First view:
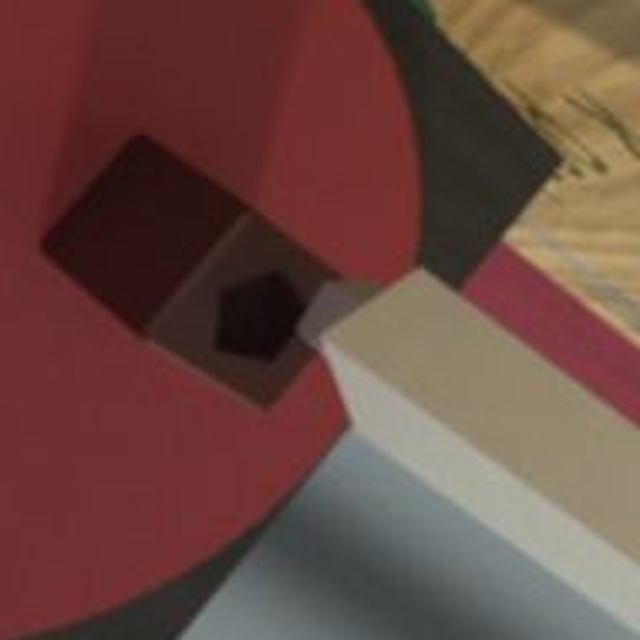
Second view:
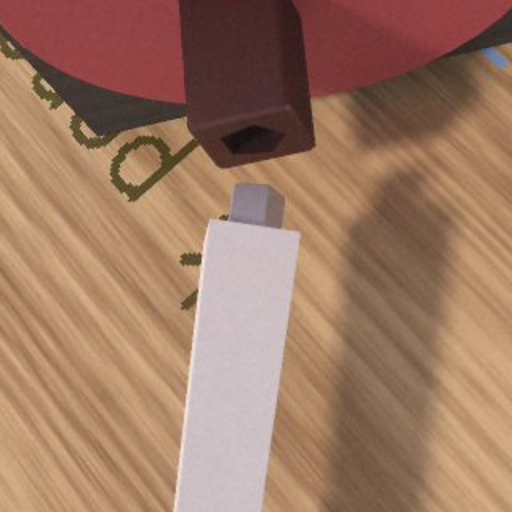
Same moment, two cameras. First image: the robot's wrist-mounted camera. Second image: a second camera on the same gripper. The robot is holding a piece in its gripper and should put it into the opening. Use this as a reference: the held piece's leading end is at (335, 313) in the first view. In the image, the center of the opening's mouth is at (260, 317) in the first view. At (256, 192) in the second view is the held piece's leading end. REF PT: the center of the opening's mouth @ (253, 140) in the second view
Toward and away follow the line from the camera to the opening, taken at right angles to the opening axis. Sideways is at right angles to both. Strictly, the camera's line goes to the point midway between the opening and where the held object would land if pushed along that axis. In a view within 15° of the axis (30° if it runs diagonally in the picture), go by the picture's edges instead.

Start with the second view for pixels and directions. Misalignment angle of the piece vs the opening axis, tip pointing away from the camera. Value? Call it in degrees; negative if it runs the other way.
-3.1

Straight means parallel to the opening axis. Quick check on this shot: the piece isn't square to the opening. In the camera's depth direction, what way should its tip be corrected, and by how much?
Away from the camera, 3.1°

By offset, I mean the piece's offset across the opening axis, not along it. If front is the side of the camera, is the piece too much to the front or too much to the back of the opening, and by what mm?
Too much to the back, 3.1 mm.

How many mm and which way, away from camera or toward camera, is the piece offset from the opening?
3.1 mm away from the camera.

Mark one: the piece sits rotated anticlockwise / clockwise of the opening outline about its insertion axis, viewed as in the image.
clockwise

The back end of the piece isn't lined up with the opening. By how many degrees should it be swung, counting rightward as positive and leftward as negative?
+11.6°
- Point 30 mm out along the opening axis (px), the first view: (543, 534)
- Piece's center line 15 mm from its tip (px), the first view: (501, 433)
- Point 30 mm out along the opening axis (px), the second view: (279, 430)
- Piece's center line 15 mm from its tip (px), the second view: (238, 333)
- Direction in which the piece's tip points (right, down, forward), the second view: [0.15, -0.92, 0.35]
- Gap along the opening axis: 4.3 mm
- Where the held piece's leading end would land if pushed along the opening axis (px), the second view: (253, 154)
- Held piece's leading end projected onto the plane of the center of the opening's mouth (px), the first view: (301, 288)

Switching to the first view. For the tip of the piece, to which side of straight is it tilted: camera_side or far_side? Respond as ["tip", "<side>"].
["tip", "camera_side"]
